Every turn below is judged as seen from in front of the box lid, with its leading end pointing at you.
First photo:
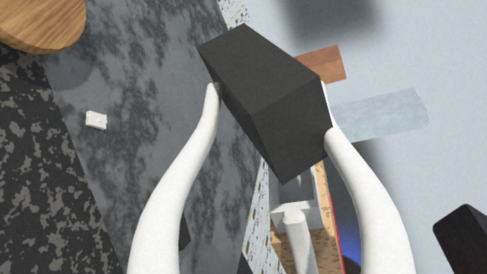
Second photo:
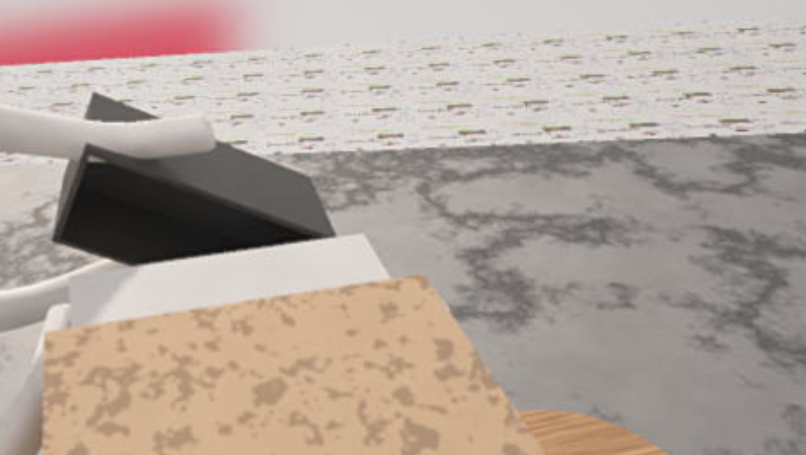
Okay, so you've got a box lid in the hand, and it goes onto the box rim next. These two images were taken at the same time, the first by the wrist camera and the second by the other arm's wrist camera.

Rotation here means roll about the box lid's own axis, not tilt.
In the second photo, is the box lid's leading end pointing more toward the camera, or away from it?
toward

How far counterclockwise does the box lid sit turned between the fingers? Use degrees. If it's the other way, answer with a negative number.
-25.9
